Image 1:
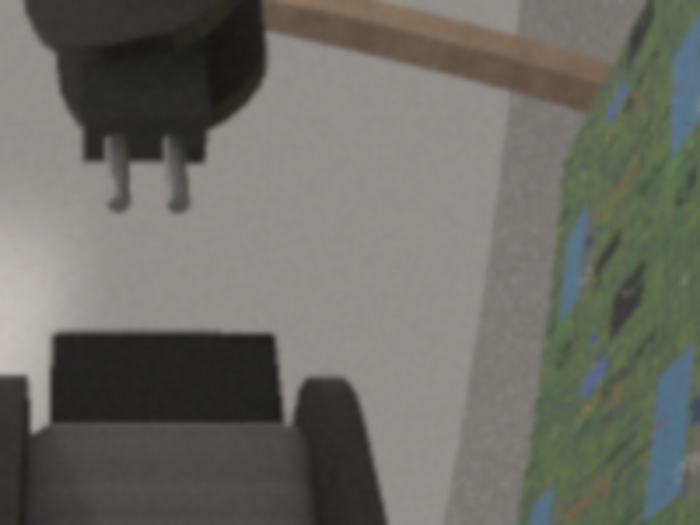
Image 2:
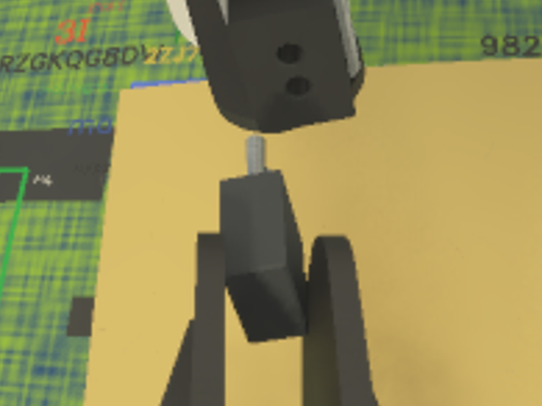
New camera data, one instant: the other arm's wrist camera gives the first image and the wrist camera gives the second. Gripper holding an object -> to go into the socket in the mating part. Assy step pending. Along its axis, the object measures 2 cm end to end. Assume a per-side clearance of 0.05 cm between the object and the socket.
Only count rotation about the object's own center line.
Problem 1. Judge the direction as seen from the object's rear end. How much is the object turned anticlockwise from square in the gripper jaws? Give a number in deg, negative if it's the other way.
17
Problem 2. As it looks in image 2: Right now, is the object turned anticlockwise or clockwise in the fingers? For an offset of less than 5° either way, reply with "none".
Anticlockwise
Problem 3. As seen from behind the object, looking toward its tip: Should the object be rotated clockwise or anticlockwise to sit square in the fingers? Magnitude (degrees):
17° clockwise
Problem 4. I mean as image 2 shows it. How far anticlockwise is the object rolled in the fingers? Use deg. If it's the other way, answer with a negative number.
17
